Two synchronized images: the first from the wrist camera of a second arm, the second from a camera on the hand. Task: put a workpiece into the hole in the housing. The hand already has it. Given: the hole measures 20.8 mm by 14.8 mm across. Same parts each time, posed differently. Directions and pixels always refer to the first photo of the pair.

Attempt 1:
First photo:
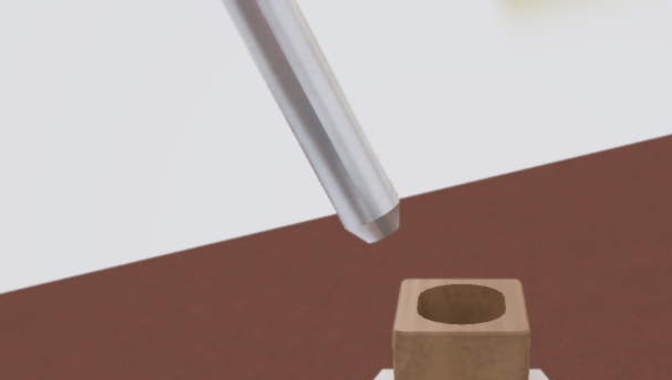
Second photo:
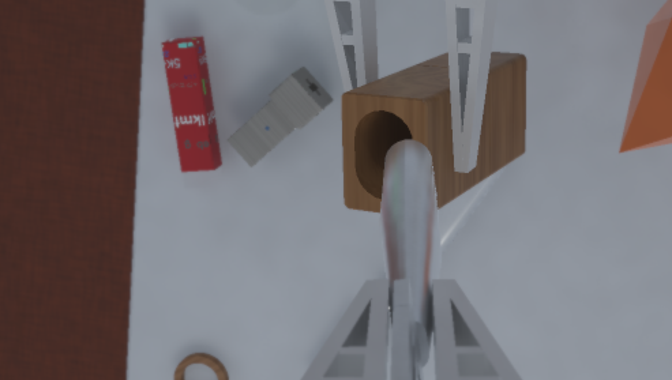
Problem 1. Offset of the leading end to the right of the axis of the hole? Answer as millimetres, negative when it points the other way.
-12.9
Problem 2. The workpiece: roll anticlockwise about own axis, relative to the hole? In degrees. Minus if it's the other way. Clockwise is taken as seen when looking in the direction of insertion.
+8
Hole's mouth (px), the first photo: (461, 303)
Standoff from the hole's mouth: 12.8 mm

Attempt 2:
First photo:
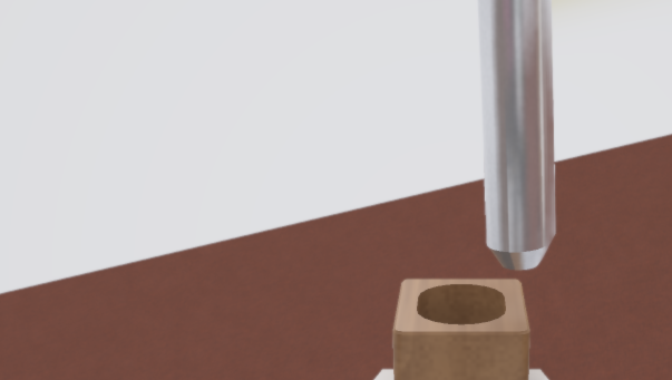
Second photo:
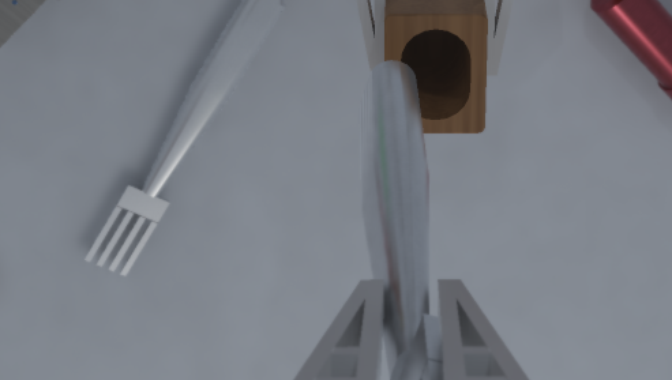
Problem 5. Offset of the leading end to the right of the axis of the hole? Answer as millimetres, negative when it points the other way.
+10.1
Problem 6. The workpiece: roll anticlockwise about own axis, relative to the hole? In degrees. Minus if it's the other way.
-18
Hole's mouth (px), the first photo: (461, 303)
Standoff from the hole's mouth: 7.5 mm

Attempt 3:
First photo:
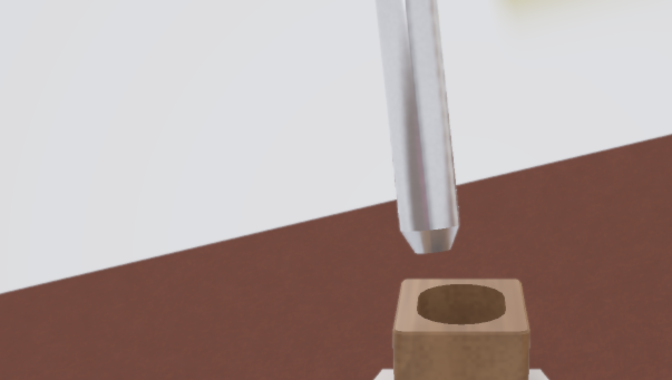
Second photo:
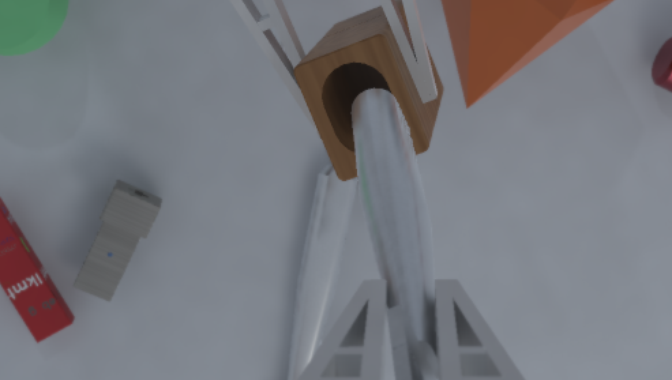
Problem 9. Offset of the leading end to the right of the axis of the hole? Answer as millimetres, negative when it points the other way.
-4.7
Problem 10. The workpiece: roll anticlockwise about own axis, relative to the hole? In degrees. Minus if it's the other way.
+1
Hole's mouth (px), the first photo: (461, 303)
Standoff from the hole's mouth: 9.0 mm

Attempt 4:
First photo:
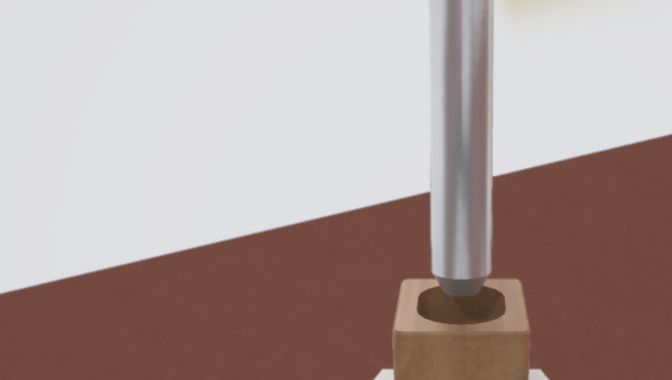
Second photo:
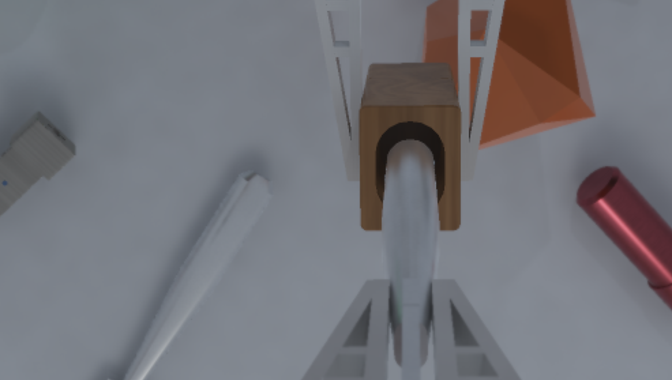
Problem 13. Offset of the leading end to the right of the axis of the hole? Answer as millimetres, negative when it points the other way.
0.0
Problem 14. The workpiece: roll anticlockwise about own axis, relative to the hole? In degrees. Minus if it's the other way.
0
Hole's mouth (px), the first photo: (461, 303)
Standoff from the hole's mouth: 2.8 mm

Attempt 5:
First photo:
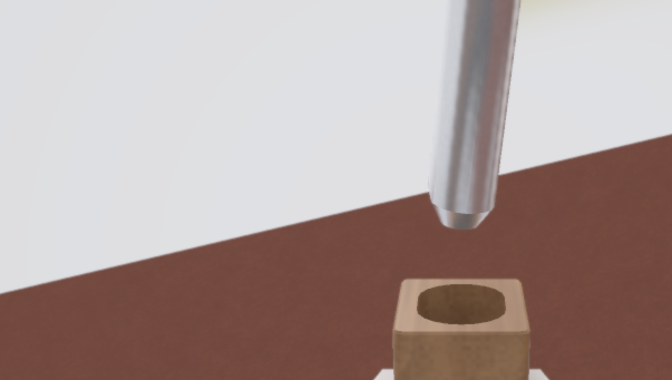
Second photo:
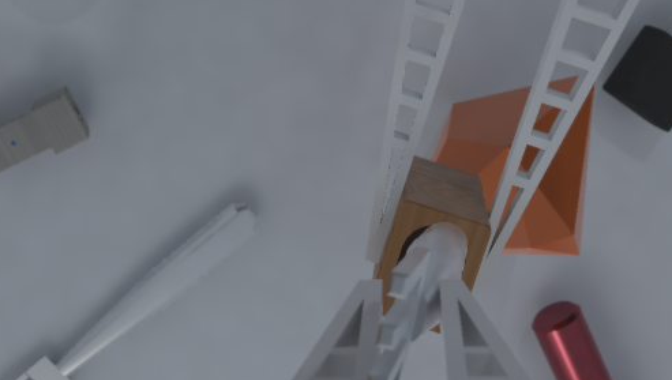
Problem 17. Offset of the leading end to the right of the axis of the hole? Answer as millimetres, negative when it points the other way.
-0.5
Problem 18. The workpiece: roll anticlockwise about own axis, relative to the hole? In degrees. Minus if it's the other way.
+6
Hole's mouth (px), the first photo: (461, 303)
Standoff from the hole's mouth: 16.8 mm
